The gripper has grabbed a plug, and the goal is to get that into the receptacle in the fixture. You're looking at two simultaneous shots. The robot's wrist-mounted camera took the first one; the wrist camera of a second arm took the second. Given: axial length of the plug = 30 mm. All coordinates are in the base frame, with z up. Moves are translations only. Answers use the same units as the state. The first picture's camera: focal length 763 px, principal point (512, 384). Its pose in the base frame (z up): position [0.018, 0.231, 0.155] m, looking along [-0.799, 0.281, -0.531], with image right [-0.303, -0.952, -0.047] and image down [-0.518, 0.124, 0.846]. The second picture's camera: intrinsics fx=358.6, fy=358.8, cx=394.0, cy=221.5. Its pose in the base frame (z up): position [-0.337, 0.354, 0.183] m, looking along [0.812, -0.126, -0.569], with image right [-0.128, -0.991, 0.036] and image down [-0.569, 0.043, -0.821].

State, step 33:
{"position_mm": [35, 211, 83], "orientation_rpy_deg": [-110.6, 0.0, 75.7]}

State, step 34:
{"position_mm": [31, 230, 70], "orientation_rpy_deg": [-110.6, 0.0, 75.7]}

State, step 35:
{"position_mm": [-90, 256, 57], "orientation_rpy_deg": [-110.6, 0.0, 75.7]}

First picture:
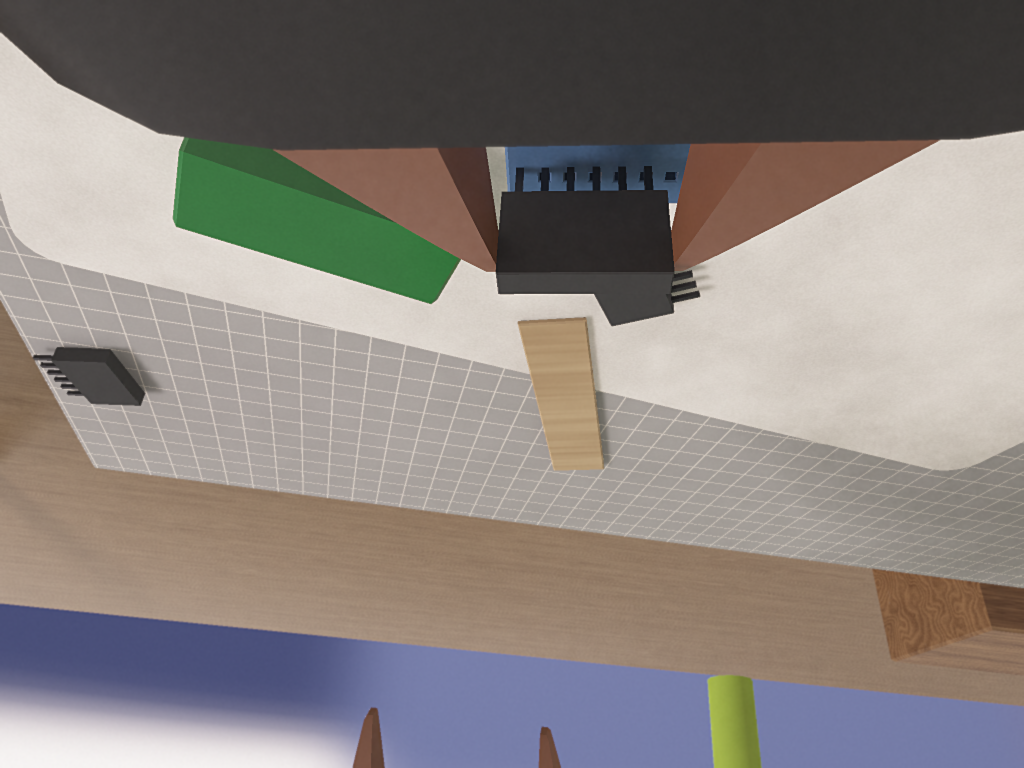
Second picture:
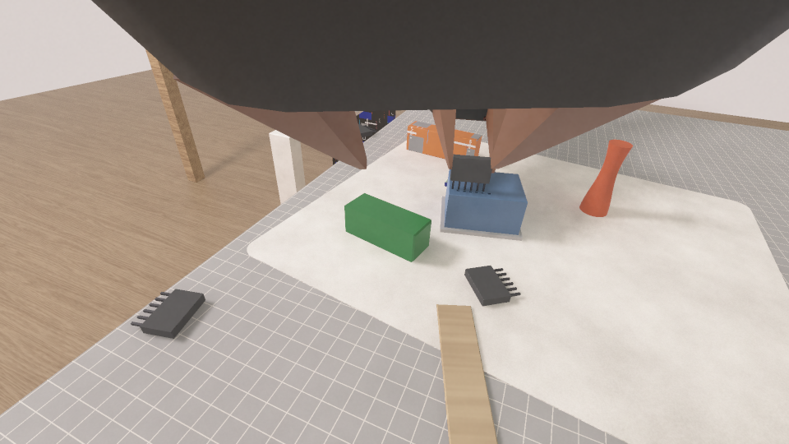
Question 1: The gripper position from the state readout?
[-90, 256, 57]

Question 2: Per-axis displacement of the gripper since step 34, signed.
[-121, 26, -13]

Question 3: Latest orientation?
[-110.6, 0.0, 75.7]
